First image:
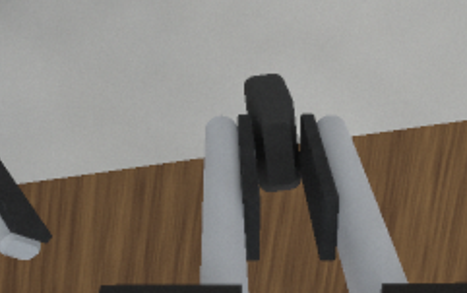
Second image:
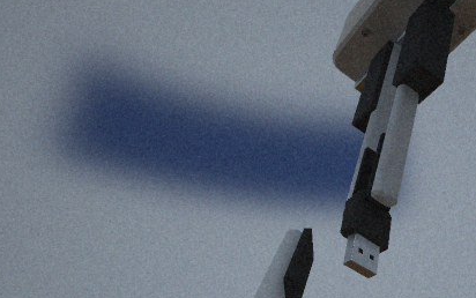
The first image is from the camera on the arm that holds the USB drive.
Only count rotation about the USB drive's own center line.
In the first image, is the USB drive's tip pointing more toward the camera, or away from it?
away
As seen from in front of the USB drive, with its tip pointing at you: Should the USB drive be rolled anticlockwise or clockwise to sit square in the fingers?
anticlockwise
